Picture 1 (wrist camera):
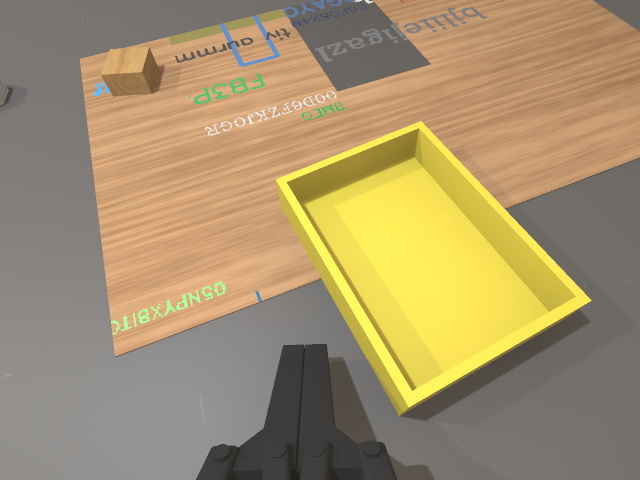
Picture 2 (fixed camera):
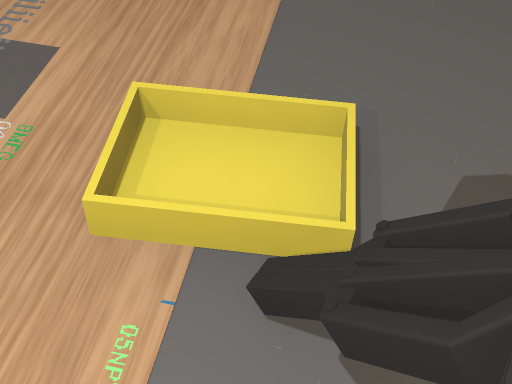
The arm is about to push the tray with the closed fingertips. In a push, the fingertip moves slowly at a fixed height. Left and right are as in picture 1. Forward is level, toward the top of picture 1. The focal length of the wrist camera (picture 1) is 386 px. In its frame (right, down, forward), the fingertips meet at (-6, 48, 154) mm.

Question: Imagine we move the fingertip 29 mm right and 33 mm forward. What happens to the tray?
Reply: It slides along with almost no turn.

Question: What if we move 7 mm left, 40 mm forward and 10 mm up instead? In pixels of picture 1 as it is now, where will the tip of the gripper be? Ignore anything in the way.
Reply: (290, 261)

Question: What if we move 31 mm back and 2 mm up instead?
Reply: (303, 449)

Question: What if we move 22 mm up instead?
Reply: (301, 345)

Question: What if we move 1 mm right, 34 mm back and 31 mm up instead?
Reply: (299, 454)
